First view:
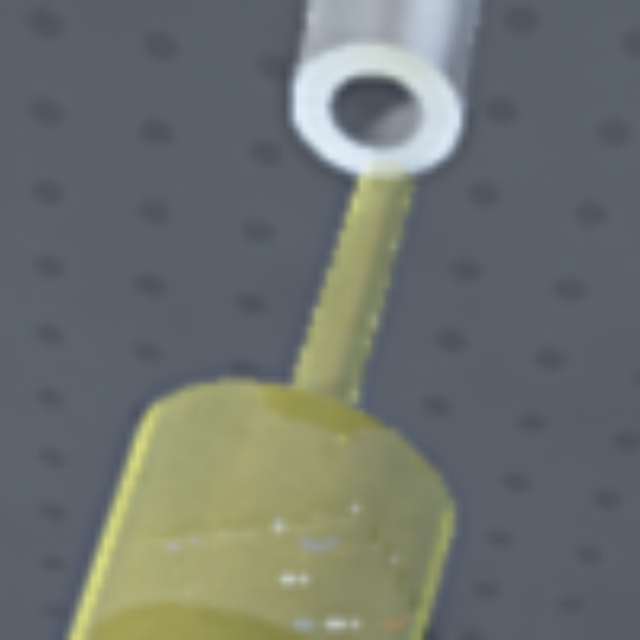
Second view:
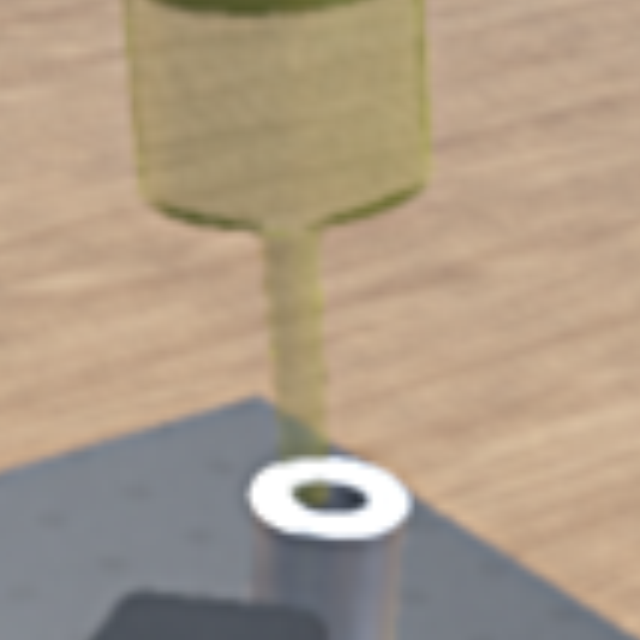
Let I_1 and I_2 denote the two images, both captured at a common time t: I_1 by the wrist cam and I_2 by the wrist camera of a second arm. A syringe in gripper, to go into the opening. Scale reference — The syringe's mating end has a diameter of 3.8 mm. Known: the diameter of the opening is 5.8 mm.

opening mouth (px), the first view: (376,112)
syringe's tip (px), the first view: (389,177)
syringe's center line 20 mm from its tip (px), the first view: (306,449)
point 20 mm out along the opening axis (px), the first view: (330,378)
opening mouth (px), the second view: (330,497)
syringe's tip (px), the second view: (306,497)
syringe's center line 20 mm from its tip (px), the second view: (288,215)
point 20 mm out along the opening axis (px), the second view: (350,225)
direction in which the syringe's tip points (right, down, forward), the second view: [0.04, 0.91, 0.42]
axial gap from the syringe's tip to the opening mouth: 1.6 mm
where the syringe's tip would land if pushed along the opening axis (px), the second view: (305,518)
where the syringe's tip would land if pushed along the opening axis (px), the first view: (392,156)
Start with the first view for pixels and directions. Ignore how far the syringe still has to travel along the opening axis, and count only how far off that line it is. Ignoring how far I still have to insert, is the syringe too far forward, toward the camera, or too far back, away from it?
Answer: It's too far back.
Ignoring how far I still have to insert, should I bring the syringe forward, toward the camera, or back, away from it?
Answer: I should bring it forward.
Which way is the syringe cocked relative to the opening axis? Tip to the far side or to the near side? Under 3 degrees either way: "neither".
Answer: near side
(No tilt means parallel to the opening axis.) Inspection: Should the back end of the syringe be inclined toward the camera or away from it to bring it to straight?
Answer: The back end should be inclined 4° toward the camera.
